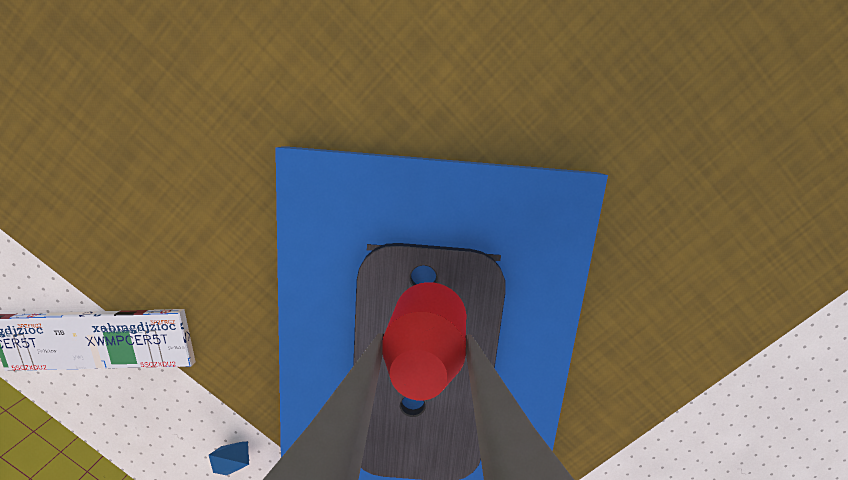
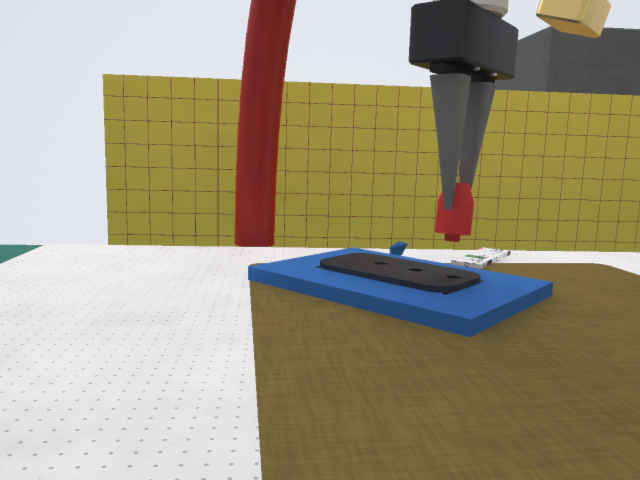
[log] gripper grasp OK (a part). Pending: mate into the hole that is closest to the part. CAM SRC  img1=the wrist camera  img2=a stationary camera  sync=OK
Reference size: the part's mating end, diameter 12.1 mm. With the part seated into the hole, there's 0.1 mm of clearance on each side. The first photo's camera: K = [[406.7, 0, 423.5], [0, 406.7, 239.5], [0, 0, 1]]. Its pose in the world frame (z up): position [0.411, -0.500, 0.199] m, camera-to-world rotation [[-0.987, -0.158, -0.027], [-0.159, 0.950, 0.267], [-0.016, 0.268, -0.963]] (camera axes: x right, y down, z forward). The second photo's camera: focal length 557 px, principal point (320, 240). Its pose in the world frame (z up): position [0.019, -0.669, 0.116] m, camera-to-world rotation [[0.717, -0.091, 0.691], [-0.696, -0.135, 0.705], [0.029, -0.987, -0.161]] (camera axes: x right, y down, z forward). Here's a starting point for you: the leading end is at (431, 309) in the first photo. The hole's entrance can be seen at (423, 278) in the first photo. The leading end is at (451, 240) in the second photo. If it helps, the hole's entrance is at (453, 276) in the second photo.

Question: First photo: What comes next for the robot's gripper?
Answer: Tilt the part's back end 5 degrees right, pivoting on its leading end. Move the part 4 mm left and 2 mm closer to the camera. Then slide it straight in.
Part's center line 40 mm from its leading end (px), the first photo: (420, 364)
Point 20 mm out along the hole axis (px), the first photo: (422, 295)
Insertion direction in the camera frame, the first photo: [0.02, -0.27, 0.96]
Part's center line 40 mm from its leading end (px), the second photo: (457, 190)
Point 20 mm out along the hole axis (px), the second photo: (455, 252)
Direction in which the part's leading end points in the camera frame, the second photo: [-0.08, 0.99, 0.09]
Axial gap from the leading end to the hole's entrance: 29 mm
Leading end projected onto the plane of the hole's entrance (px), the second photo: (449, 277)
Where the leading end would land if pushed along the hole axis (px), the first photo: (431, 282)
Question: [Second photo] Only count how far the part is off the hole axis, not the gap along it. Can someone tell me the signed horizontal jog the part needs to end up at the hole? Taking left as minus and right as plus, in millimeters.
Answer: +3 mm
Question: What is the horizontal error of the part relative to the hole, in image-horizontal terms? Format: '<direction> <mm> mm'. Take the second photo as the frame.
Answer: left 3 mm
